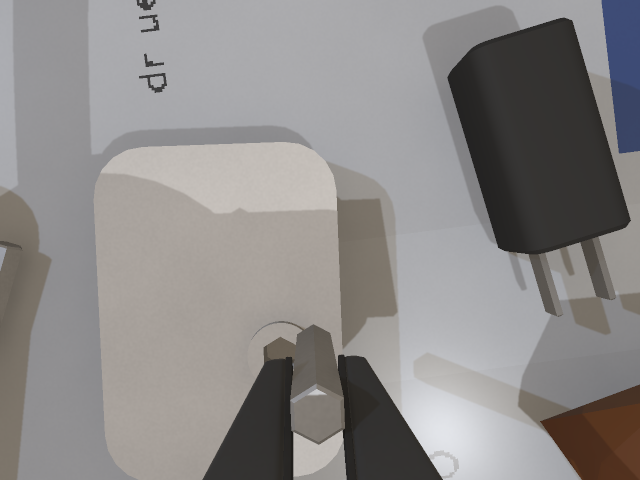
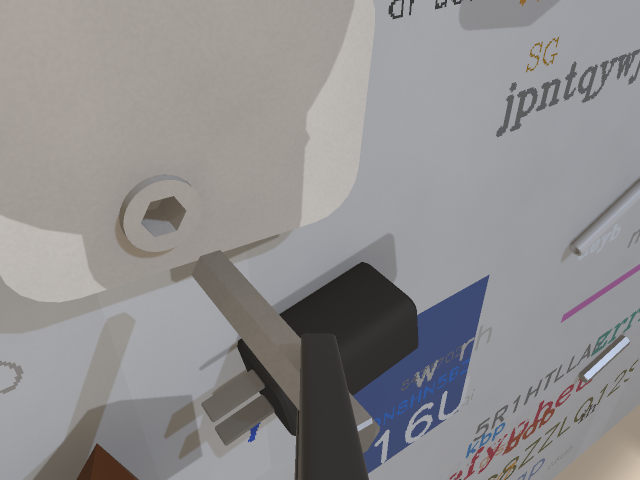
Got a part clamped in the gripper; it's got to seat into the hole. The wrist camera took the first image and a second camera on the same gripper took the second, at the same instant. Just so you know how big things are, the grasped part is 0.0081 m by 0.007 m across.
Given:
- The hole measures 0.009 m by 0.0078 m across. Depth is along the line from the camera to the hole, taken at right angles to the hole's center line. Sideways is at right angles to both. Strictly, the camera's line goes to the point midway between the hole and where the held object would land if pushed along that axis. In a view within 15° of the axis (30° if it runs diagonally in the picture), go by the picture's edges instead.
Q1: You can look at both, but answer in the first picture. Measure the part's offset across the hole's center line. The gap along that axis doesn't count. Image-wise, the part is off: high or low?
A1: High

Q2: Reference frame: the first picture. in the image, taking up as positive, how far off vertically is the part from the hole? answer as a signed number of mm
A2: +4.9 mm

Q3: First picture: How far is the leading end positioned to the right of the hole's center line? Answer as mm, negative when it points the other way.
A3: 7.4
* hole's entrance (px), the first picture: [281, 356]
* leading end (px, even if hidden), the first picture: [314, 342]
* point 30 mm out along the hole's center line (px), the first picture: [272, 396]
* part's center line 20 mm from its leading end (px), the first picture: [315, 366]
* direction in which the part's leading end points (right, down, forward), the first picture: [-0.02, -0.02, 1.00]
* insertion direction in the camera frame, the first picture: [-0.02, -0.02, 1.00]
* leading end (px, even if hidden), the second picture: [209, 266]
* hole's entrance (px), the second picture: [164, 216]
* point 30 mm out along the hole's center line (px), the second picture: [241, 308]
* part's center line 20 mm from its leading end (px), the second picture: [263, 330]
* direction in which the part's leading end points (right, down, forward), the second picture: [-0.57, -0.49, 0.65]
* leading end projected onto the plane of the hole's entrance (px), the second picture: [189, 243]
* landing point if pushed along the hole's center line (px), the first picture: [313, 334]
